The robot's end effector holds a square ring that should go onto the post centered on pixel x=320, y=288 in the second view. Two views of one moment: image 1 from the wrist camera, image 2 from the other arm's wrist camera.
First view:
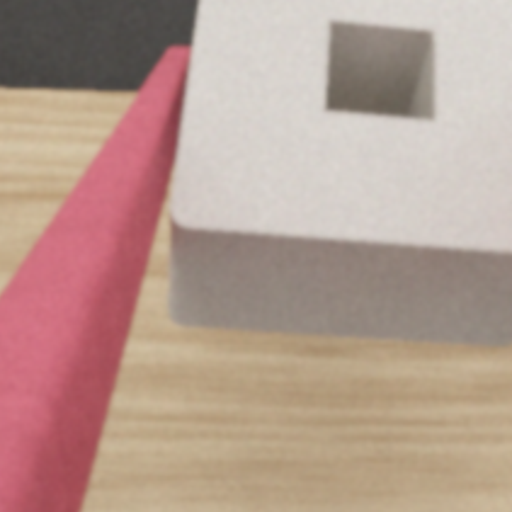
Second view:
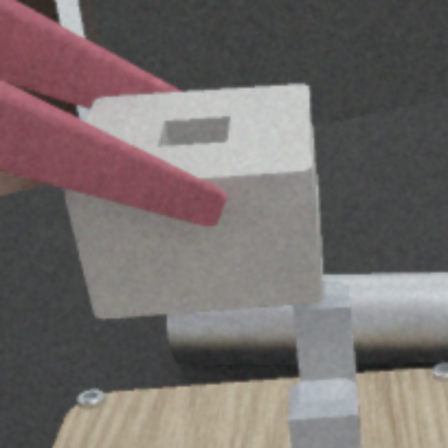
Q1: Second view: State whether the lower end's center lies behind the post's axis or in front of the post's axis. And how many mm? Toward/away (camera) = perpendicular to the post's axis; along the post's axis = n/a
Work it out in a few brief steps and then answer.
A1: The second view: lower end at (215, 257), post at (320, 288)
The first view: lower end at (351, 180), post at (324, 91)
Let g be the gap along the axis, d the offset away from the second view's camera, and s the offset to the right in the second view
s ≈ -16.4 mm
In the second view it looks 6.3 mm out along the axis: 0.93 g + 0.37 d + 0.02 s = 6.3
In the first view it looks 2.5 mm across the axis (right is positive): -1.0 d = 2.5
Solving: g = 8.1 mm, d = -2.5 mm
So: 2.5 mm in front
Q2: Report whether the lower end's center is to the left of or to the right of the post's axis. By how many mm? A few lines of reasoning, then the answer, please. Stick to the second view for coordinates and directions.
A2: Lower end at (215, 257), post at (320, 288)
Gap along the axis ≈ 8.2 mm
Pushed straight on, it lands at (222, 304)
Its miss has a component of 99.3 px to the left
Scale that way ≈ 6.05 px/mm
Offset = 99.3 / 6.05 = 16.4 mm
So: 16.4 mm left
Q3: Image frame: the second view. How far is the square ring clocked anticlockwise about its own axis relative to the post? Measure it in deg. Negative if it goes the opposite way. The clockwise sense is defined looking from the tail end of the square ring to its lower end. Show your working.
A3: Across its lower end, its midline runs from (108, 265) to (321, 249)
Matched to the post, that would run from (108, 264) to (321, 250)
So it's rolled about 0°
So: 0
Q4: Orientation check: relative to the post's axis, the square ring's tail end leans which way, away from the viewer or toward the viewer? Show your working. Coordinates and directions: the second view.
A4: If it were straight, the square ring would be seen about 70° from end-on
It's seen about 63° from end-on
Its tail end leans 70 - 63 = 7° toward the viewer, so its lower end points away from the viewer
So: toward
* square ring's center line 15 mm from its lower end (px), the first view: (372, 104)
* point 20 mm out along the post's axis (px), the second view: (309, 170)
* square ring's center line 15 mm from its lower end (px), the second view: (201, 169)
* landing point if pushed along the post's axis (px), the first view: (351, 216)
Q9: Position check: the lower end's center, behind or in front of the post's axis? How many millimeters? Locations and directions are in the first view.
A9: 16.4 mm in front
